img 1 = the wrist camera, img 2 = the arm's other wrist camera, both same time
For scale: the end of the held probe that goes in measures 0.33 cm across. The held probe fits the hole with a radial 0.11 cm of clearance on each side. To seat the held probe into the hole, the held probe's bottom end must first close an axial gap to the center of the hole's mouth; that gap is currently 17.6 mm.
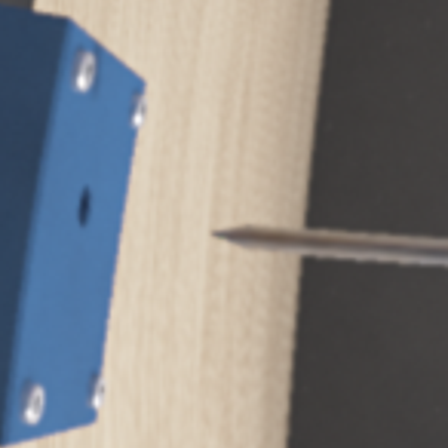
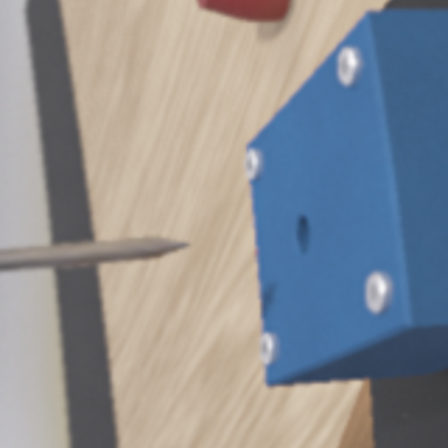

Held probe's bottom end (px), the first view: (210, 233)
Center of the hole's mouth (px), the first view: (86, 205)
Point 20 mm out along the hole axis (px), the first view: (229, 230)
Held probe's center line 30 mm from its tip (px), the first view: (438, 251)
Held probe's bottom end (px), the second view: (189, 244)
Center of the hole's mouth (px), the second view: (301, 235)
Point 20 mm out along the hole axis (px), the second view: (171, 239)
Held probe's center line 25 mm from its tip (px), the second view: (15, 259)
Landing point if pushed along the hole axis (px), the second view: (304, 239)
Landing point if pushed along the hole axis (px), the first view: (83, 210)

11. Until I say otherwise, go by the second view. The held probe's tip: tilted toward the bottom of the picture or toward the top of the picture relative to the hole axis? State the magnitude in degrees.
Up, 4 degrees

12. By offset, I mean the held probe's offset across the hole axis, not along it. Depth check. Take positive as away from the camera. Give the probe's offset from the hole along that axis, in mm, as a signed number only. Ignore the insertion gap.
-1.0

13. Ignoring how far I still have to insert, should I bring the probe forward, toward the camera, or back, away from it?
I should bring it back.

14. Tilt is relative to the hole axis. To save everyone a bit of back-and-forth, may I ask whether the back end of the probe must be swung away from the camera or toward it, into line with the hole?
Toward

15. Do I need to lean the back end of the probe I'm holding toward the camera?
Yes.
